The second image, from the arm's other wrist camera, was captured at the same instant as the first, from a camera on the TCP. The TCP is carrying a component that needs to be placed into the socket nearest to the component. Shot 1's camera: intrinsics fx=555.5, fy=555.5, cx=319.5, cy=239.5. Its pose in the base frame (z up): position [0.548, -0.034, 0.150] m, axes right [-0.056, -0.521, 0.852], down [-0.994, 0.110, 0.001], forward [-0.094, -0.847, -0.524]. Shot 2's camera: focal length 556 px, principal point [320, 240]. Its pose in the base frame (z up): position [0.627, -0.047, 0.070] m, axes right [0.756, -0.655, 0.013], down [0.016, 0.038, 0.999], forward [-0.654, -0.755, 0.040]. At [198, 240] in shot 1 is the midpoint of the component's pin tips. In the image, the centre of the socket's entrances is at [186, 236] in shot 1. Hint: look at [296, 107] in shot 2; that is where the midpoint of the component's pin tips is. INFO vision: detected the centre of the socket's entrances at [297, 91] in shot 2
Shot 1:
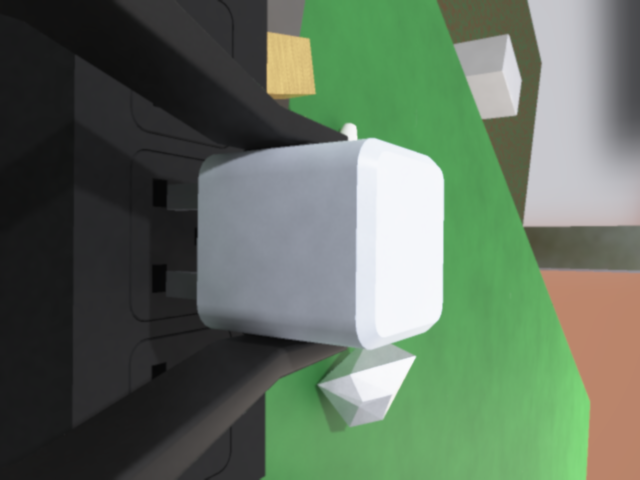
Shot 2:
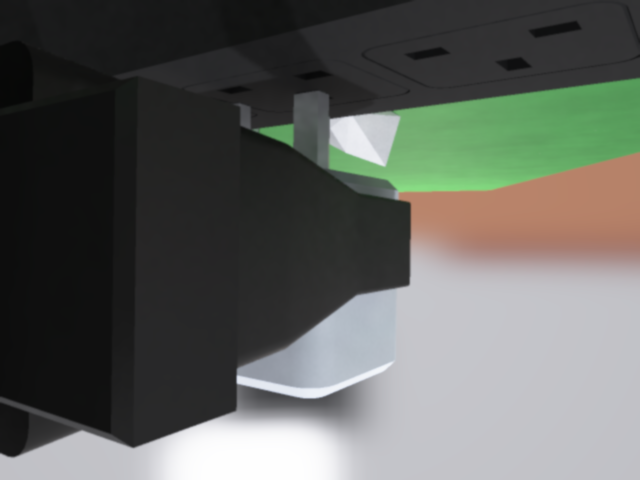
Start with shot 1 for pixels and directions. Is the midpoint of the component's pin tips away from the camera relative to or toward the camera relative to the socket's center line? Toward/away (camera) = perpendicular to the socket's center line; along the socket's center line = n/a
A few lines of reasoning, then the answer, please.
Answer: Shot 1: tip at [198, 240], socket at [186, 236]
Shot 2: tip at [296, 107], socket at [297, 91]
Let g be the gap along the axis, d the offset away from shot 1's camera, and s the offset downward in shot 1
s ≈ 1.3 mm
In shot 1 it looks 3.2 mm out along the axis: 0.71 g + 0.71 d = 3.2
In shot 2 it looks 3.7 mm out along the axis: 0.98 g + 0.18 d + 0.13 s = 3.7
Solving: g = 3.4 mm, d = 1.1 mm
Final answer: Away
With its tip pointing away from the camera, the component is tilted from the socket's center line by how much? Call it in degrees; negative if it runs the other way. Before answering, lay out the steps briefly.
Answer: If it were straight, the component would be seen about 46° from end-on
It's seen about 44° from end-on
Its back end leans 46 - 44 = 2° toward the camera, so its tip points away from the camera
Final answer: 2
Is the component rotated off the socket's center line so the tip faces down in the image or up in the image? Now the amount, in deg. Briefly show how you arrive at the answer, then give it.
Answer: Tip at [198, 240]
50 mm back along its center line: [359, 243]
If it were straight, that would be at [363, 241]
The difference has a component of 1.8 px down in the image
At about 4.5 px/mm, that's 1.8 / 4.5 = 0.4 mm
Its back end leans asin(0.4 / 50) = 0° that way
Final answer: 0°
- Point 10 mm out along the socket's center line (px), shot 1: [214, 236]
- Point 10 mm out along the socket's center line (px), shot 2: [298, 133]
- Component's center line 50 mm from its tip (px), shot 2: [293, 316]
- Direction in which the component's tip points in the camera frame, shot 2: [0.01, -1.00, -0.01]
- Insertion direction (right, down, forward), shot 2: [-0.01, -1.00, -0.04]
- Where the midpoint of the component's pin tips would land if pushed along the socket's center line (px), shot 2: [296, 92]
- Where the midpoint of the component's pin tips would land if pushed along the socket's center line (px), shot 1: [189, 240]
